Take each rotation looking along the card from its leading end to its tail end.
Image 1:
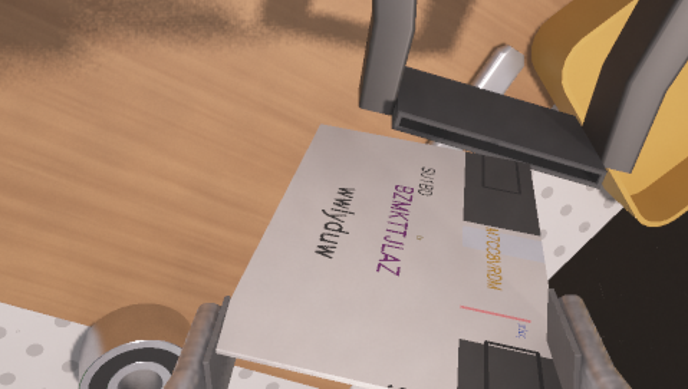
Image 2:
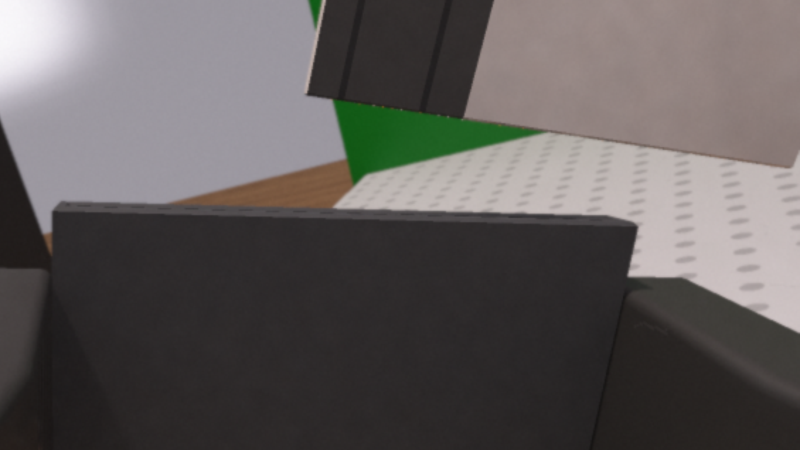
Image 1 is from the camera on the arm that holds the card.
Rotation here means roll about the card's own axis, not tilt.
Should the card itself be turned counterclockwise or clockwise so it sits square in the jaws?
Clockwise
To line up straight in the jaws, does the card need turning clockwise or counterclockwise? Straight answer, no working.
Clockwise
